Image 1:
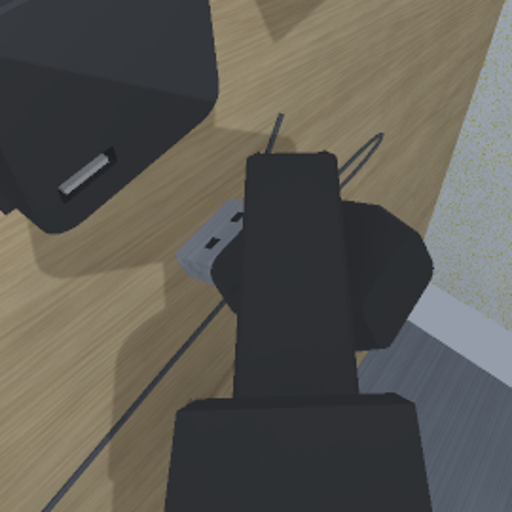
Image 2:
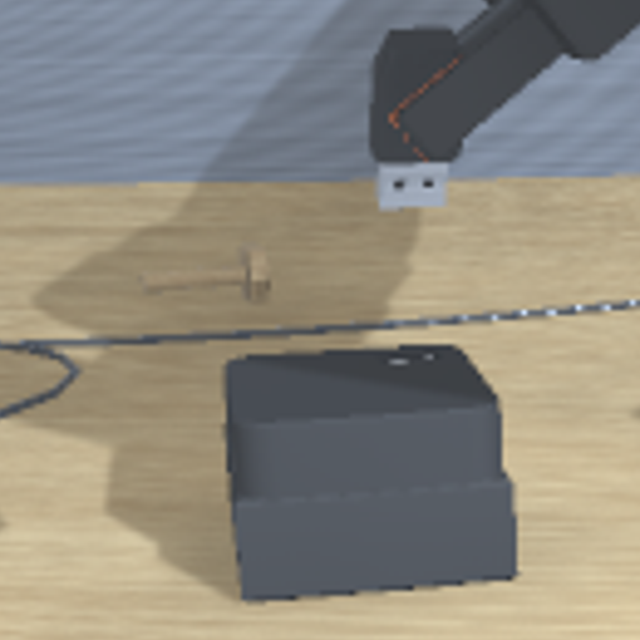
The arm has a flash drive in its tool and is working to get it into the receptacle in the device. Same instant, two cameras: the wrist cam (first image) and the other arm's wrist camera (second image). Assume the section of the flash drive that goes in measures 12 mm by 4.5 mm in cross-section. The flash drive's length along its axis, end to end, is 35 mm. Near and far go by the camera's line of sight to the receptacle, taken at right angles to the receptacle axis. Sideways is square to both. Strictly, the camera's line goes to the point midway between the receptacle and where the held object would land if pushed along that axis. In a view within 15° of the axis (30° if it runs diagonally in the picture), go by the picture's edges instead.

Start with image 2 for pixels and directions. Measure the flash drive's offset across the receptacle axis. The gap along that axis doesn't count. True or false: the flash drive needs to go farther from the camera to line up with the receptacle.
True
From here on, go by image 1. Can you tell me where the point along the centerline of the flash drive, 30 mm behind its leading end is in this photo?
(361, 277)
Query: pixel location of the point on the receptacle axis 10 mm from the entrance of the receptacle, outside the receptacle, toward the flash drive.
(125, 201)
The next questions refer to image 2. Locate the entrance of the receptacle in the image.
(409, 357)
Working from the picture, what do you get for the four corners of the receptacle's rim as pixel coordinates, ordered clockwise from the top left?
(376, 356), (439, 352), (443, 358), (379, 362)
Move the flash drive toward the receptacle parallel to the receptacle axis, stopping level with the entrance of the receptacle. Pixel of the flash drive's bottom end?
(417, 368)
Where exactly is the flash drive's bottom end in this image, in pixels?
(410, 200)
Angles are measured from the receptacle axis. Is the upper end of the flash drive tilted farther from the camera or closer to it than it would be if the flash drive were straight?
closer
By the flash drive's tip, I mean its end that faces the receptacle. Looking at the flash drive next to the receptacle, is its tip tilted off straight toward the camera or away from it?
Its tip is tilted off away from the camera.
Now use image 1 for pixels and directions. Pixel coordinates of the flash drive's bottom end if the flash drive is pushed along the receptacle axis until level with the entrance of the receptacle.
(75, 141)
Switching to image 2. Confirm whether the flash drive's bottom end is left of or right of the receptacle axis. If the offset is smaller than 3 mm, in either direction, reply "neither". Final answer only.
neither
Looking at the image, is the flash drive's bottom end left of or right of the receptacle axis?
Right
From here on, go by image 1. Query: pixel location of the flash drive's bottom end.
(209, 235)
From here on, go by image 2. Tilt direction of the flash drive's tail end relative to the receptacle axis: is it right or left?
Right
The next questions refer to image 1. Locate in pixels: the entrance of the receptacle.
(88, 174)
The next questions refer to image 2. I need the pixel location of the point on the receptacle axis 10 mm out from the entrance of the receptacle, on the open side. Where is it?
(407, 306)
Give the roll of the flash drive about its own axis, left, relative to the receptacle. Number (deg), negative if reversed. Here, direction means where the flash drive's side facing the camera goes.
0
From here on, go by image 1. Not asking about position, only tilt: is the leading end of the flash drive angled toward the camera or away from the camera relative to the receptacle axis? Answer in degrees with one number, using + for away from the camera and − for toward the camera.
30
